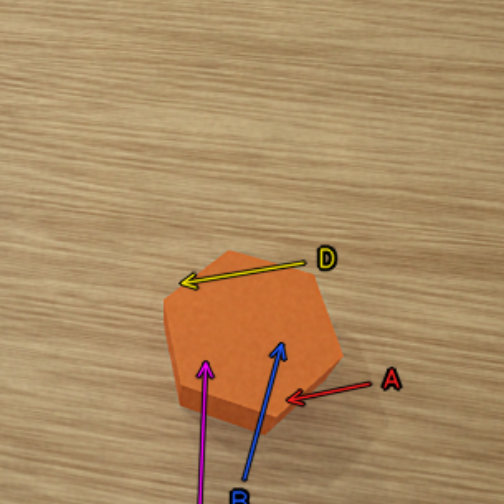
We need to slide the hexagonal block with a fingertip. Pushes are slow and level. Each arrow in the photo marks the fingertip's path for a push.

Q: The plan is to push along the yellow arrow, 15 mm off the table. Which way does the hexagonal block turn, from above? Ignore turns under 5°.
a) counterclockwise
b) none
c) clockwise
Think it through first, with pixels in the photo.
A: The push goes from (303, 262) to (182, 283).
In the photo, it goes mostly left.
The center of mass is at (246, 340).
The push's line passes above the center of mass.
Pushing left, above the center of mass, turns it counterclockwise.
Answer: a
